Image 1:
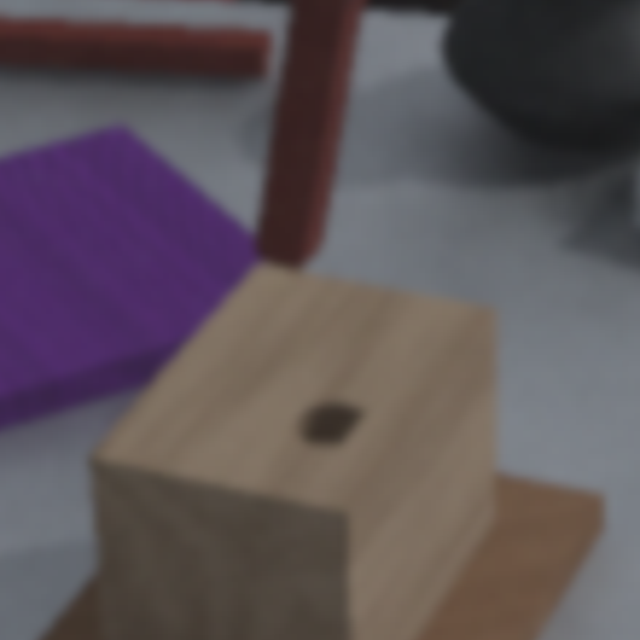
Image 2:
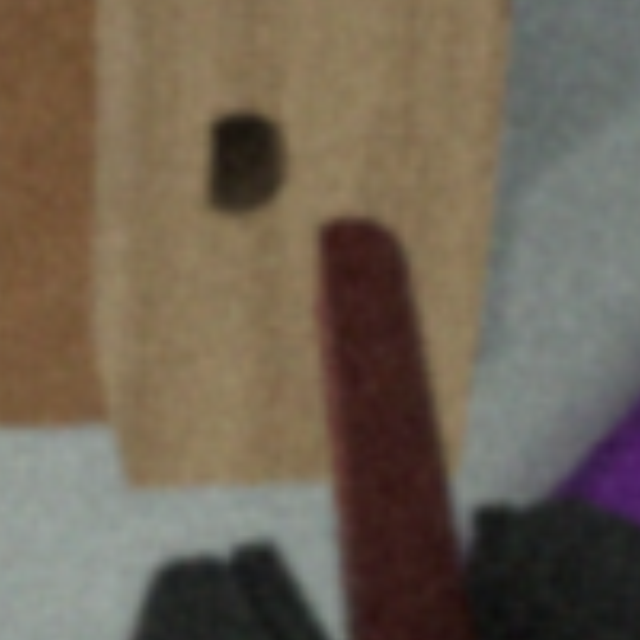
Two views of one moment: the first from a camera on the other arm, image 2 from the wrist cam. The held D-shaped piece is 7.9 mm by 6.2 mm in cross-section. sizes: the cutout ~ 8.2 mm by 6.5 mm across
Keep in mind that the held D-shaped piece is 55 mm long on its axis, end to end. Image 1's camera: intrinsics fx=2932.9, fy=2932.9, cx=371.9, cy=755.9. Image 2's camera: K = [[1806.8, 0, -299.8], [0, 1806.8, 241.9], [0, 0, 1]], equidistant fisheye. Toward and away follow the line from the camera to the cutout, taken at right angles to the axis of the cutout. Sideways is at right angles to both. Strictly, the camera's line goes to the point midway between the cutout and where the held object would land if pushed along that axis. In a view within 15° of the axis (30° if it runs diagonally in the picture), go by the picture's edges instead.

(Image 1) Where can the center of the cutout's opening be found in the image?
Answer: (331, 423)
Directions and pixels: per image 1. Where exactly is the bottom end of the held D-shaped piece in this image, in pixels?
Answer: (291, 251)
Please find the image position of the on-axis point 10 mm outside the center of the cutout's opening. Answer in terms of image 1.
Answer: (329, 338)
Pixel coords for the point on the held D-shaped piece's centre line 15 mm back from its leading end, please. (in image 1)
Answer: (314, 112)
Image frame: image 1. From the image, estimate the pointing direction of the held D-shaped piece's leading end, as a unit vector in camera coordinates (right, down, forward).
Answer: [-0.16, 0.79, 0.59]
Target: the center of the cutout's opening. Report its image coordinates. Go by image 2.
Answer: (241, 163)
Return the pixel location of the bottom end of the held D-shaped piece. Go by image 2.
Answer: (349, 268)
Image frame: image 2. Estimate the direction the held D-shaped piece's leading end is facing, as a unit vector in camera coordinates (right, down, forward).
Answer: [0.23, -0.48, 0.84]
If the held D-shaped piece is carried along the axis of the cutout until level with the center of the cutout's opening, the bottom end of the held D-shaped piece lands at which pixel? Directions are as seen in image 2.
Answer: (289, 161)
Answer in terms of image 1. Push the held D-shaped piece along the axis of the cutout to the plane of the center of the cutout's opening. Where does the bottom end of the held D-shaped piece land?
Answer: (297, 417)
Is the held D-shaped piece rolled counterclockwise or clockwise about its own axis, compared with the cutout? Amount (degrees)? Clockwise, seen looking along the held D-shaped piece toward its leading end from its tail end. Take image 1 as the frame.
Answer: 3.1° counterclockwise
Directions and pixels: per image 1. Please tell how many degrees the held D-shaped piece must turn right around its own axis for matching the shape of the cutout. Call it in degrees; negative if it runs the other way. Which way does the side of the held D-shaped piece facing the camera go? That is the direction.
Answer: -3.1
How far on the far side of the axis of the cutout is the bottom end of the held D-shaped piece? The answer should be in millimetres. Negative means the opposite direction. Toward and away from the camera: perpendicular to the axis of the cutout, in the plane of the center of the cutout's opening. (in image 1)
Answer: +1.5
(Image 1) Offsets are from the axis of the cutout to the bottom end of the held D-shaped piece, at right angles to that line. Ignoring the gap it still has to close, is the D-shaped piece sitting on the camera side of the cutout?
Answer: No
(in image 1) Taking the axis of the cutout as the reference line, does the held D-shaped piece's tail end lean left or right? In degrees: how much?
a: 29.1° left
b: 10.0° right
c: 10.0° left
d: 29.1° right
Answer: b
